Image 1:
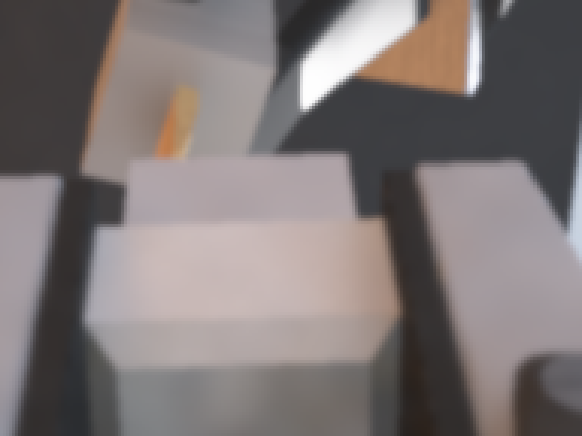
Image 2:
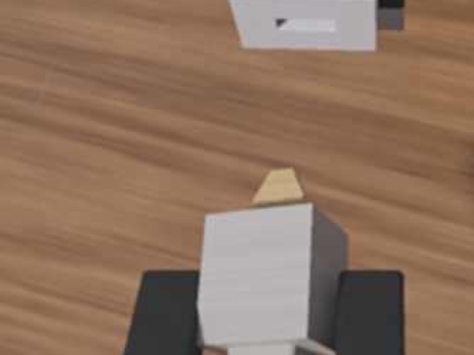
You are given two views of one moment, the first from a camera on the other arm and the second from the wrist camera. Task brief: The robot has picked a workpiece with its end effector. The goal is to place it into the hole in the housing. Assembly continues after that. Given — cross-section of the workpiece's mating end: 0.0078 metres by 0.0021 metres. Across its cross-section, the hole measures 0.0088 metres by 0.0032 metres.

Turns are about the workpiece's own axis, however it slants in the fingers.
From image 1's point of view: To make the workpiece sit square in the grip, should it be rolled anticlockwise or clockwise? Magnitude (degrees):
18° anticlockwise

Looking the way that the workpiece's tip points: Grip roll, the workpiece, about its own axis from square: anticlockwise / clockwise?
anticlockwise

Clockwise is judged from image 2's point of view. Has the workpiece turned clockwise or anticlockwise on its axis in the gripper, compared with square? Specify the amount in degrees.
18° anticlockwise
